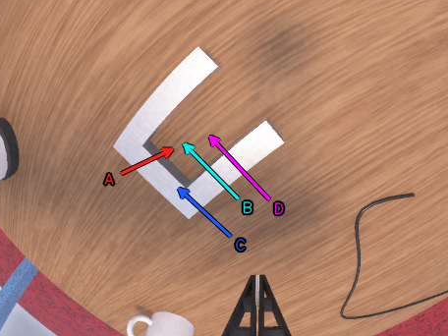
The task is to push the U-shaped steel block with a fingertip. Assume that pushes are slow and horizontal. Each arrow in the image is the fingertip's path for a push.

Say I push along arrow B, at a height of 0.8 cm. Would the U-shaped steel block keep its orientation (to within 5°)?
Yes.
